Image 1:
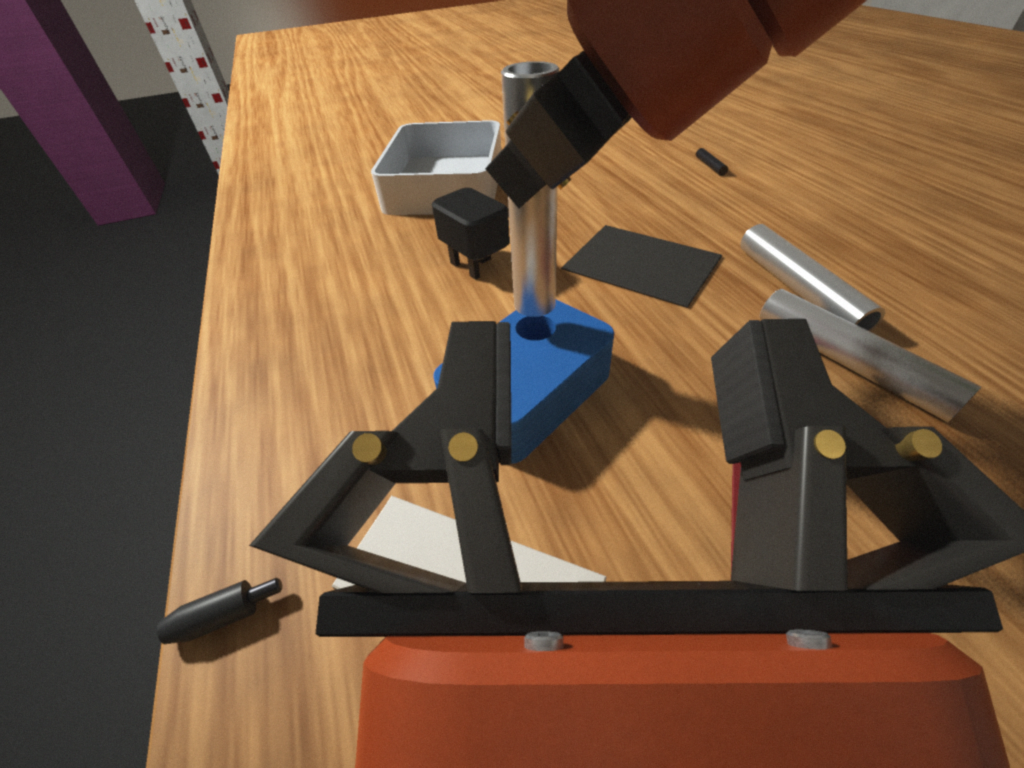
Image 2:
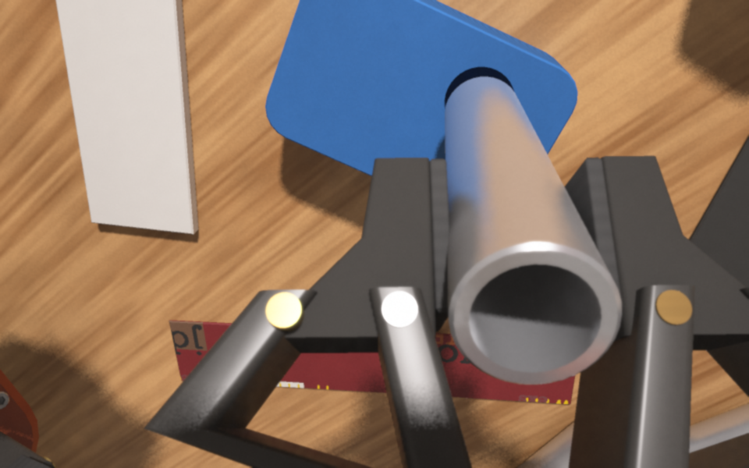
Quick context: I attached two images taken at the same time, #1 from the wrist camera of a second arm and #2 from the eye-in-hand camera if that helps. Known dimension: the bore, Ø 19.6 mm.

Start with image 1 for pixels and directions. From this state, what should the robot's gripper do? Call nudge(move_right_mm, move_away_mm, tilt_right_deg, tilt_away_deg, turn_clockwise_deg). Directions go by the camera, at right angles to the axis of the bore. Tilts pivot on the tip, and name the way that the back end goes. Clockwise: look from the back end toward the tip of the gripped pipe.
nudge(0.1, 0.0, 0, -1, 0)
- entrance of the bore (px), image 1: x=535, y=327
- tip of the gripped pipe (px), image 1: x=534, y=304
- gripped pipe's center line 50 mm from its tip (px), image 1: x=532, y=199
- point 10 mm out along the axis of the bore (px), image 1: x=535, y=310
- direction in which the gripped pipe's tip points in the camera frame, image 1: [0.05, 0.70, 0.71]
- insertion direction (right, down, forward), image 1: [0.05, 0.70, 0.72]
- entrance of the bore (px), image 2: x=479, y=102
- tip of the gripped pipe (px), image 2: x=482, y=114
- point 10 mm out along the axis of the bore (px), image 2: x=481, y=111
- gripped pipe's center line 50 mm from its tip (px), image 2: x=499, y=183
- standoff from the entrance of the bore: 14.0 mm
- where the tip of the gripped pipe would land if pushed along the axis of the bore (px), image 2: x=479, y=102
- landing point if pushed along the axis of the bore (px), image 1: x=535, y=327
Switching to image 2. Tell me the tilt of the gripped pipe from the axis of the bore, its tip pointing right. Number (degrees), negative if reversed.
-1
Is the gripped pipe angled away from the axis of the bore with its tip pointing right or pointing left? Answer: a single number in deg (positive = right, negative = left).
-1
